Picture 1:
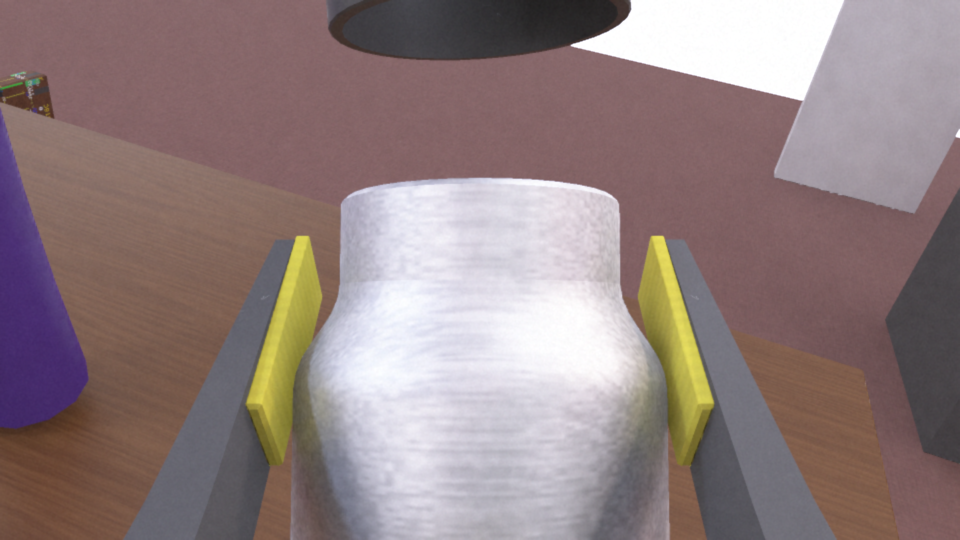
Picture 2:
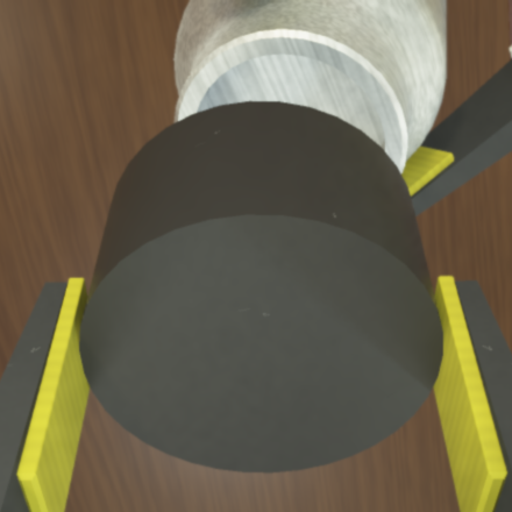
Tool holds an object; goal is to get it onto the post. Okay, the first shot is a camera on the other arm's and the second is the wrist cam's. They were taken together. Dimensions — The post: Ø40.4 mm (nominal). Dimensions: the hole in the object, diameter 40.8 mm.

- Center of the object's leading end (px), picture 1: (480, 28)
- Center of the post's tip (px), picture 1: (479, 203)
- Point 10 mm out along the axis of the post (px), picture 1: (479, 136)
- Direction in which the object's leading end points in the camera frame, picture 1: [0.06, 0.99, 0.09]
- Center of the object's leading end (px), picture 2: (261, 239)
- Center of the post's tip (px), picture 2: (287, 146)
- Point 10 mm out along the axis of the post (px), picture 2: (278, 178)
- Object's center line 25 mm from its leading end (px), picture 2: (261, 360)
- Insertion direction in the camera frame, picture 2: [0.17, -0.66, 0.73]
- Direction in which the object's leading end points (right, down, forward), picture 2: [0.01, -0.67, 0.74]
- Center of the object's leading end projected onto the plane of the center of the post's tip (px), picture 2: (287, 146)
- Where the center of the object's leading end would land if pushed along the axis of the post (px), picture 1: (480, 203)
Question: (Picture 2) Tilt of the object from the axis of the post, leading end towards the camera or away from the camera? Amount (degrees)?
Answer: Away, 2°
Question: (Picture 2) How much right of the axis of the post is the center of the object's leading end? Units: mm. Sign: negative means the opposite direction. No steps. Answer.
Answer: 0.0
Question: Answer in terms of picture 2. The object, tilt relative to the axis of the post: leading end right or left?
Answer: Left
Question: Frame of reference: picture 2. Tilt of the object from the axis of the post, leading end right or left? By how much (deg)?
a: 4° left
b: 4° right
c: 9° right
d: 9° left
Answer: d
